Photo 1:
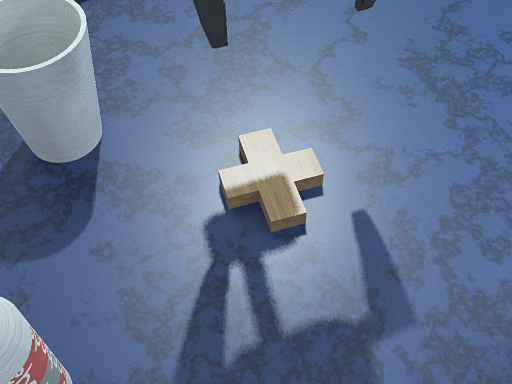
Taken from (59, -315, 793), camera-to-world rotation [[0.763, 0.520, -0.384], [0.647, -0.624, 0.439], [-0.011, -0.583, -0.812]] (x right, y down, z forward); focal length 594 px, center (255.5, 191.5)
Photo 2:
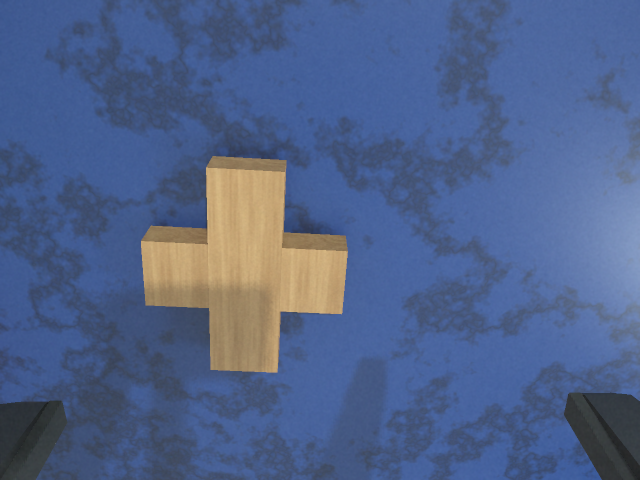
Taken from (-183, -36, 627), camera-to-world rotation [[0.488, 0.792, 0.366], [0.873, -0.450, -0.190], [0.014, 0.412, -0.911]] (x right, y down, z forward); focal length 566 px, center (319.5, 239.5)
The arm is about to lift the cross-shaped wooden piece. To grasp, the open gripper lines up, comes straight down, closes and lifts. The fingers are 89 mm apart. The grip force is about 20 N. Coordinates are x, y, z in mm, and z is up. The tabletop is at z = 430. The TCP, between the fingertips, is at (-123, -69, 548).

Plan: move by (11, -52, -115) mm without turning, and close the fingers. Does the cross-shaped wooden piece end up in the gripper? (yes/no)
no

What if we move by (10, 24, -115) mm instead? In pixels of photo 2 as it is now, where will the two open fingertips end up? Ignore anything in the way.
(262, 183) and (508, 180)
